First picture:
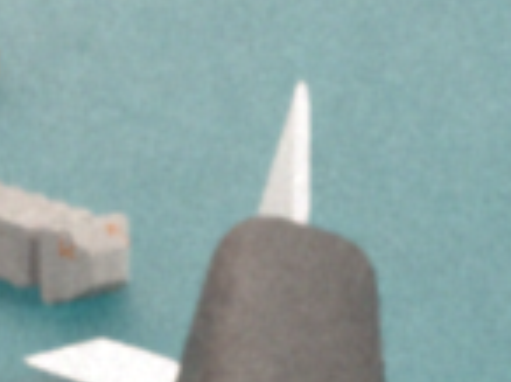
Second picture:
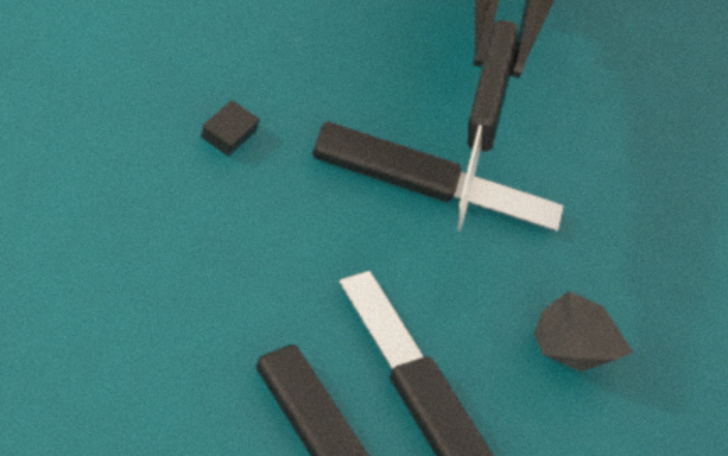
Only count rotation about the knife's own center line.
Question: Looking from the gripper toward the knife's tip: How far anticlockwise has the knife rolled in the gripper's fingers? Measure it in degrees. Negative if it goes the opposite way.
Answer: -16
